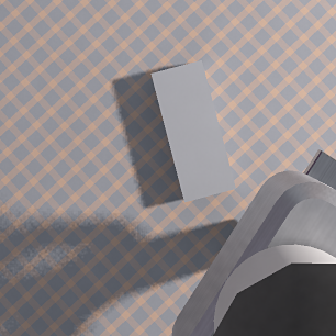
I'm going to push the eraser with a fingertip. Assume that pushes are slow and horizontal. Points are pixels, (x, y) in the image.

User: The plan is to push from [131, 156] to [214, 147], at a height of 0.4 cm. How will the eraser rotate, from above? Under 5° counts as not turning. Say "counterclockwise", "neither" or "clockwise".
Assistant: counterclockwise
